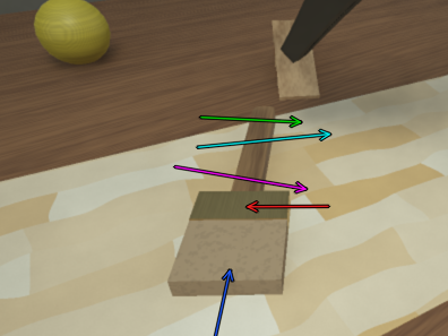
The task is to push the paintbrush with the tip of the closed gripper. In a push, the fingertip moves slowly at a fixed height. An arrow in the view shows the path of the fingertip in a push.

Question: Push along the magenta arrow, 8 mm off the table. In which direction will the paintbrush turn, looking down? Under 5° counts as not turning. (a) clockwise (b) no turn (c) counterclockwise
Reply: a
